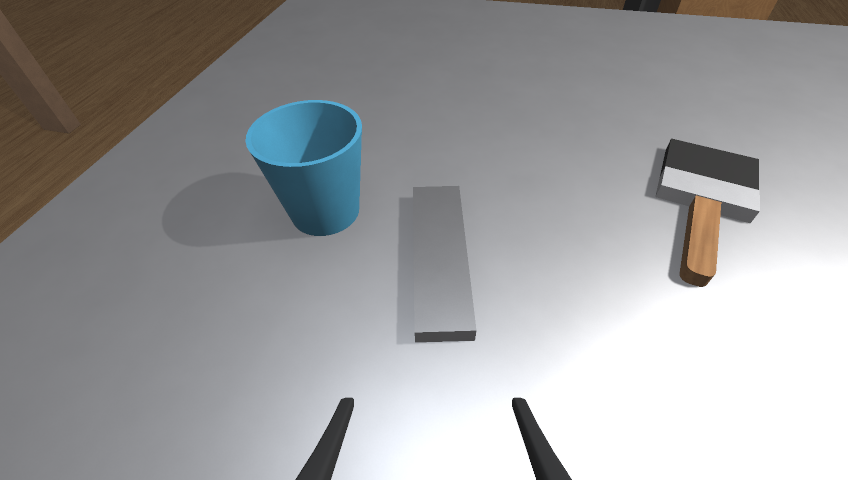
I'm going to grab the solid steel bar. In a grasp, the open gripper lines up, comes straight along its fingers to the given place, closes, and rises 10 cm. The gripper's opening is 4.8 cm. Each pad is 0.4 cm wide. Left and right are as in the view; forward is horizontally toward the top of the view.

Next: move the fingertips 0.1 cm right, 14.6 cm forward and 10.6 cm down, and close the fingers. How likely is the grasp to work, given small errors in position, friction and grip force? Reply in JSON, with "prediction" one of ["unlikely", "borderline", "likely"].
{"prediction": "borderline"}

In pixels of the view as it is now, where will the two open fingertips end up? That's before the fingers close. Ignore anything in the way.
[397, 255] and [465, 255]

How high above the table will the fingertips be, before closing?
0.8 cm

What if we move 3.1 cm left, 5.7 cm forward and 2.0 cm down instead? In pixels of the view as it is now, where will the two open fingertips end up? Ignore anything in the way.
[301, 287] and [414, 287]

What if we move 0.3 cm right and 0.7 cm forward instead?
[364, 380] and [517, 380]
